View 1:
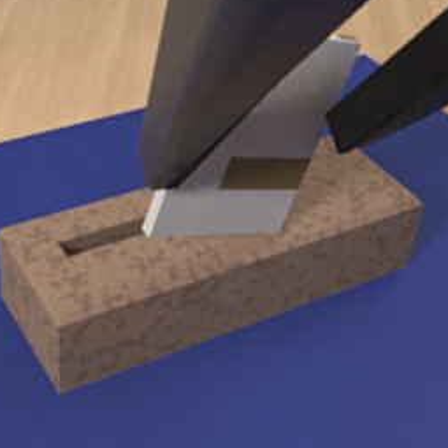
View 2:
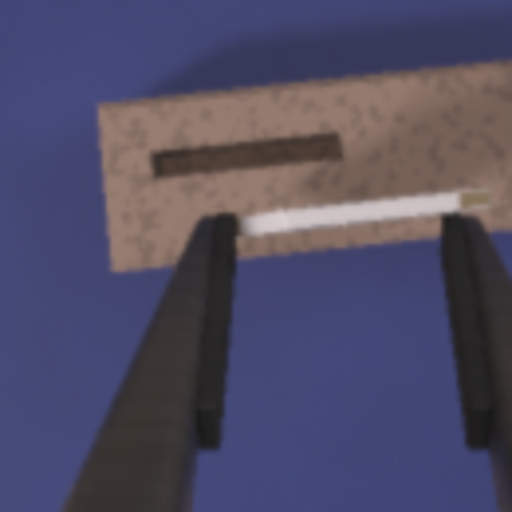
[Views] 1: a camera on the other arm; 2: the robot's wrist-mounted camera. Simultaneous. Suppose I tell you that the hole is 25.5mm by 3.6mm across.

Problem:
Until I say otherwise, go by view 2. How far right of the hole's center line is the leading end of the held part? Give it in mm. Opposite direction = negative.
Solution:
+8
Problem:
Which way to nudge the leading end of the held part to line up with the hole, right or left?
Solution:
Left
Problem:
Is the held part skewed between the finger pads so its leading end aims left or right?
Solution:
Left
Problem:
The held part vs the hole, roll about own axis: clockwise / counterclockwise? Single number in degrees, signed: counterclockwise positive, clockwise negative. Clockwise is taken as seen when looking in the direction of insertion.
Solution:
0
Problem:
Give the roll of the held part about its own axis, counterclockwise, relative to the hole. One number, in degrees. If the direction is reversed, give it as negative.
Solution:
0
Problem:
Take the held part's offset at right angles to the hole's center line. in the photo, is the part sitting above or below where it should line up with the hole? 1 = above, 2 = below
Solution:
2
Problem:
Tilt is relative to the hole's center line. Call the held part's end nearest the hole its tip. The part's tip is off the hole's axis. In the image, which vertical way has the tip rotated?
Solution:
Down
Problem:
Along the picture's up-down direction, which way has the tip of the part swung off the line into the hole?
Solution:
Downward
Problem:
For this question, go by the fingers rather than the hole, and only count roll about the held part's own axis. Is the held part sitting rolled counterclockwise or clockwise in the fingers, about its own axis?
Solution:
Counterclockwise
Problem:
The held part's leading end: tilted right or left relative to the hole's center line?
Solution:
Left
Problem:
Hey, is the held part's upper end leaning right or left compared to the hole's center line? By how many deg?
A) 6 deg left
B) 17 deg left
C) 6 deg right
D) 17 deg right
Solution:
D
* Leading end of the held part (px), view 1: (213, 231)
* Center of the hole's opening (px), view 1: (139, 225)
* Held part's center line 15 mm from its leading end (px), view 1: (248, 143)
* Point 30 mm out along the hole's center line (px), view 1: (147, 50)
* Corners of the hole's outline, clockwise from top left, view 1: (57, 241), (205, 198), (217, 210), (67, 255)
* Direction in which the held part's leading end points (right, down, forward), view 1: [-0.31, 0.83, 0.46]
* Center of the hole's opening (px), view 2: (246, 155)
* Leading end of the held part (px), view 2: (304, 221)
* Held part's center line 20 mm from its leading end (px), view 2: (354, 214)
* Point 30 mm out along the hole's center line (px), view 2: (231, 137)
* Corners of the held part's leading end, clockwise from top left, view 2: (214, 223), (389, 204), (390, 220), (216, 239)
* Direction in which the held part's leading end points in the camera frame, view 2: [-0.29, 0.12, 0.95]
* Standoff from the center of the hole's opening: 4 mm
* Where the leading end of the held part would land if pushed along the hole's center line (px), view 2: (304, 222)
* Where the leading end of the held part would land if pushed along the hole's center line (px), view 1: (211, 250)
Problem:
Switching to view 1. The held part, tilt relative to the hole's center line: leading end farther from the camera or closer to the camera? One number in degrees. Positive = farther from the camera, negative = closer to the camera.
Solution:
-9
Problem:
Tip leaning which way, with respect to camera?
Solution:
Toward the camera.
